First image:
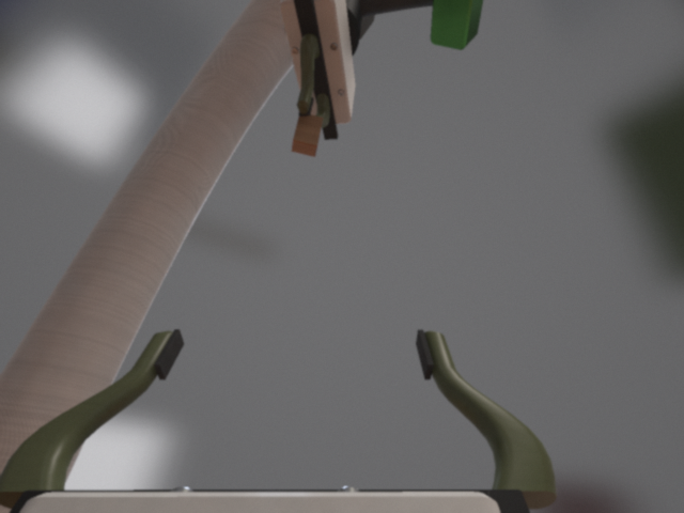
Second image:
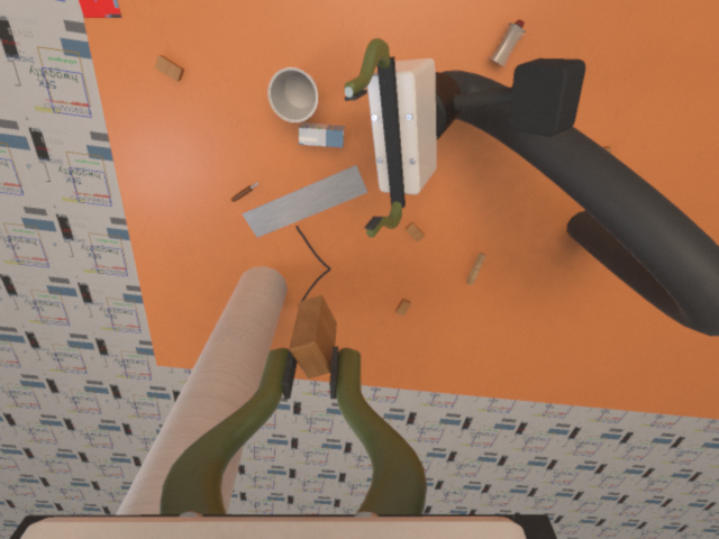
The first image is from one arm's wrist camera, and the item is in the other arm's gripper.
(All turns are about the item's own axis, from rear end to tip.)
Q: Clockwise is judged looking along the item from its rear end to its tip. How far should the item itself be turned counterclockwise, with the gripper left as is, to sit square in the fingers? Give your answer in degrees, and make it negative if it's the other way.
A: -21

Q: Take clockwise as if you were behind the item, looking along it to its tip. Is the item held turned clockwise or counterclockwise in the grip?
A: Counterclockwise

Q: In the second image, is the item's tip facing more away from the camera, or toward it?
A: Away
